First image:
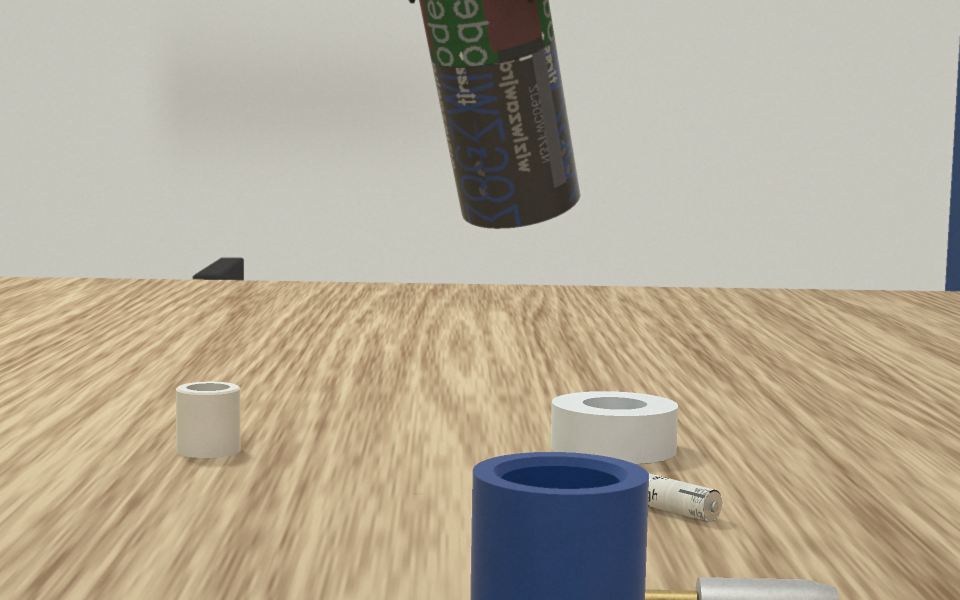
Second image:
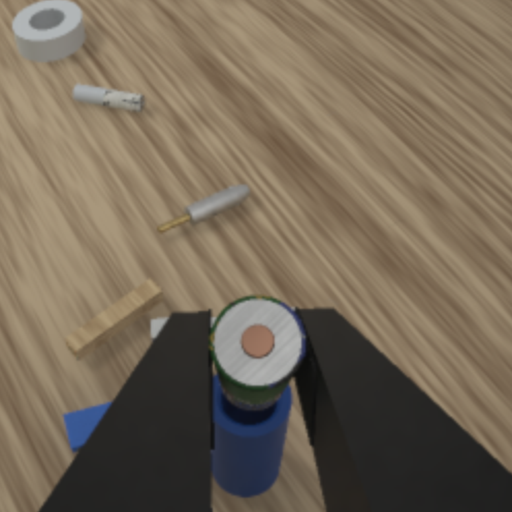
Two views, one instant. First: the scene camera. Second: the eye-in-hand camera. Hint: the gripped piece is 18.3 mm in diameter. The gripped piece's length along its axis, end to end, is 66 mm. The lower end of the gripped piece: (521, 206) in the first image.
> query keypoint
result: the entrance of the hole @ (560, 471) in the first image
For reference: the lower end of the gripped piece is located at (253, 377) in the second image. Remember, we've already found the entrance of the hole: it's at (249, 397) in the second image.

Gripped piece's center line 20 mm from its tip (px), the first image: (498, 80)
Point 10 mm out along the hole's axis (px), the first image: (562, 412)
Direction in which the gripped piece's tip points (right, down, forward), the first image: [0.18, 0.89, 0.41]
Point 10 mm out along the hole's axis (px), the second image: (250, 384)
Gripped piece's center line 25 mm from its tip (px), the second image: (254, 367)
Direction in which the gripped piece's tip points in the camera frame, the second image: [0.04, 0.32, 0.95]
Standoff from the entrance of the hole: 44.4 mm
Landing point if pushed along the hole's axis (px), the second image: (249, 437)
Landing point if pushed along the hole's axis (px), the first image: (515, 490)
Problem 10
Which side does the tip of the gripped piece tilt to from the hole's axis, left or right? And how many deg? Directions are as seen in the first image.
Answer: 10° right
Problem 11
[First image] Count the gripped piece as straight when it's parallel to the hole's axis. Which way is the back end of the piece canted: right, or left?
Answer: It's canted left.
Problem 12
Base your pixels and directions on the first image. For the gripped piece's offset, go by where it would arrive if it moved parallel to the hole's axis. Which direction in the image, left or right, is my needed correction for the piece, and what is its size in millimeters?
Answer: Right, 7.2 mm
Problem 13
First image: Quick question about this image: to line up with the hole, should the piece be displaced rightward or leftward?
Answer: It should be displaced rightward.
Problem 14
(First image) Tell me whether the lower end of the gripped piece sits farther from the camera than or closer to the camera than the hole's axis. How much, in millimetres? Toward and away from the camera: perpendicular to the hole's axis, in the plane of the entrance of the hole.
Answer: 12.9 mm closer
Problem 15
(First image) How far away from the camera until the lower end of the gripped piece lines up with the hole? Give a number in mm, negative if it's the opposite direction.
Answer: 12.9
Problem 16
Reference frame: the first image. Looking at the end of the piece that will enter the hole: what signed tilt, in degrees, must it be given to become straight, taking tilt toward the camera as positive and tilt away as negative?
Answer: 18°
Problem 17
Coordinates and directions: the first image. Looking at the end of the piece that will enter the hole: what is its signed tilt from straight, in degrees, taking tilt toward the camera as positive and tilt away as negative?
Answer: -18°
